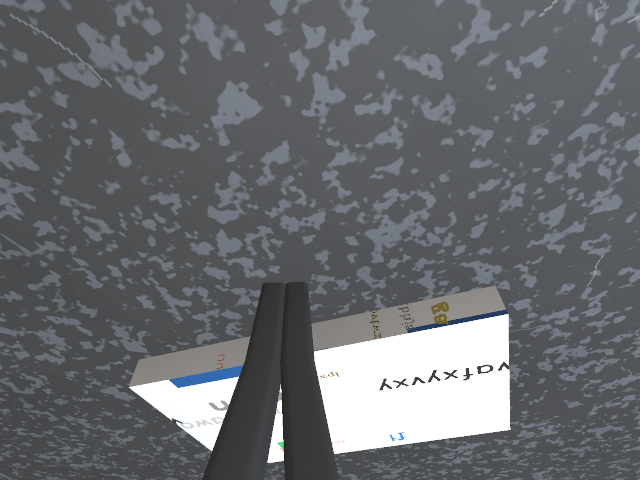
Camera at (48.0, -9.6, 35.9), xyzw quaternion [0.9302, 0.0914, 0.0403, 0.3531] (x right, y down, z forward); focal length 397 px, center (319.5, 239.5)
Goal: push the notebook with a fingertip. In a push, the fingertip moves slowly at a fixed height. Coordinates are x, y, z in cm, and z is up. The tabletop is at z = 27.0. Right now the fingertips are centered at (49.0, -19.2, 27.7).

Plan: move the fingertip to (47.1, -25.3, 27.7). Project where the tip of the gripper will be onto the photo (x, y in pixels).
(218, 386)

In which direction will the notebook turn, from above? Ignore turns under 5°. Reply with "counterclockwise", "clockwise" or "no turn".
counterclockwise
